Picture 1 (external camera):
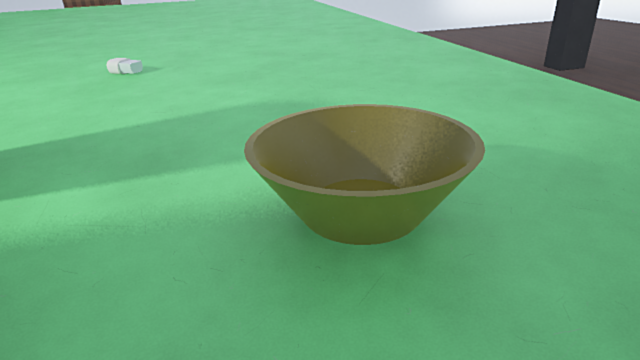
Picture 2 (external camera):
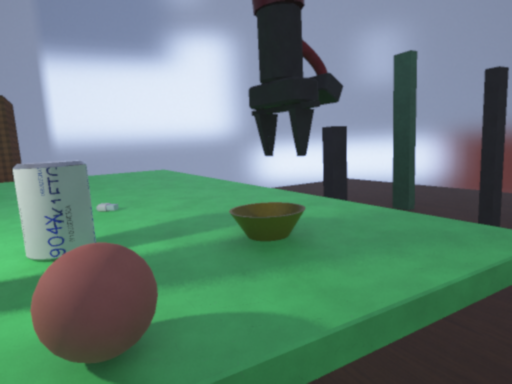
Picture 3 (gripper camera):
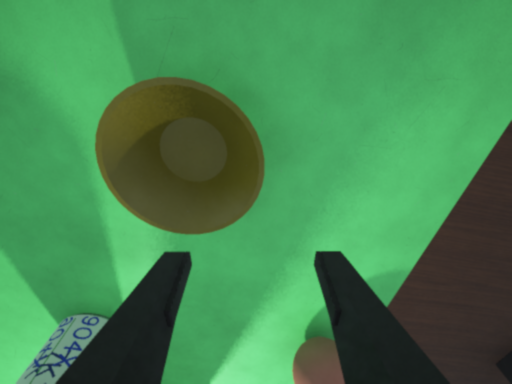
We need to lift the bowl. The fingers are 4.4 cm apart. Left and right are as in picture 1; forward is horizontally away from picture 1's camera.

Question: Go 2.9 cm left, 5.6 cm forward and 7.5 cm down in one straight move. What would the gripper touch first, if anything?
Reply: The bowl
